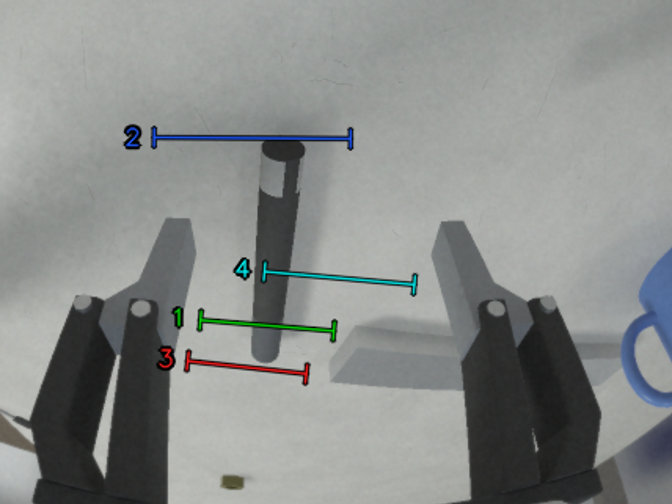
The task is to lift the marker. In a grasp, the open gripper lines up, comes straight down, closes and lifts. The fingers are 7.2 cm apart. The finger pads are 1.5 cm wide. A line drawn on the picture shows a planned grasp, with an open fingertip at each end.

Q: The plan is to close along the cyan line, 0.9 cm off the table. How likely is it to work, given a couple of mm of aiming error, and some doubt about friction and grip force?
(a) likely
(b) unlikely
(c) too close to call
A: b
